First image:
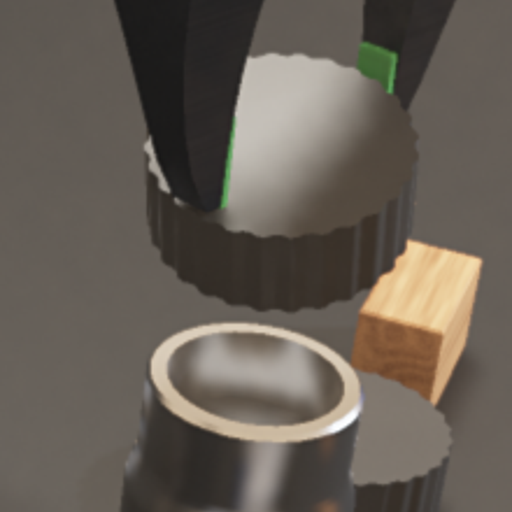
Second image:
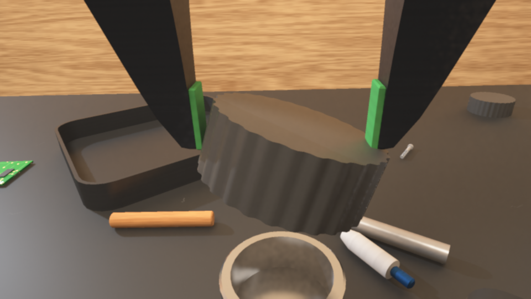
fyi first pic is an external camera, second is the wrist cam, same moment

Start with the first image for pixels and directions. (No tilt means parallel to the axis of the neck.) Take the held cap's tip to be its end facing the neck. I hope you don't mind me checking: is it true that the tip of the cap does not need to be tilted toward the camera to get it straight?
No
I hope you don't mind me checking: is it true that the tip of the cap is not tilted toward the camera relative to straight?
Yes
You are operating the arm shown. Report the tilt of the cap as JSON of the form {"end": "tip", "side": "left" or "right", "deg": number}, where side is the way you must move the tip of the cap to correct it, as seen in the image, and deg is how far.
{"end": "tip", "side": "left", "deg": 5}
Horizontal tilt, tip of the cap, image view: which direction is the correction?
Left
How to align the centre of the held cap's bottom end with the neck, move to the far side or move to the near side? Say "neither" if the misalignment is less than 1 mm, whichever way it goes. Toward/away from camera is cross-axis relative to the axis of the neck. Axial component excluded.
neither
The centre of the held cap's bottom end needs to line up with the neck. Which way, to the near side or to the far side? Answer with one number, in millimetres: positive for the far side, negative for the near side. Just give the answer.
0
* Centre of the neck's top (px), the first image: x=255, y=377
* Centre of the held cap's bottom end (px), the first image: x=279, y=216
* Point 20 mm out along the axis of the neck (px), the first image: x=270, y=274
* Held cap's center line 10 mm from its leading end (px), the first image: x=280, y=171
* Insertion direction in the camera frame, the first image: [-0.11, 0.88, 0.46]
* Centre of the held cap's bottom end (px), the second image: x=281, y=181
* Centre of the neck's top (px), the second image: x=281, y=270
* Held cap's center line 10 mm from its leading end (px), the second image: x=293, y=147
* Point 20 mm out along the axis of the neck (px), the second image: x=281, y=216
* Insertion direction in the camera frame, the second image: [0.03, 0.90, 0.43]
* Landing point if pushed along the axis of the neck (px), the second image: x=281, y=270
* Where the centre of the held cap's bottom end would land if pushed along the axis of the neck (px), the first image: x=255, y=377
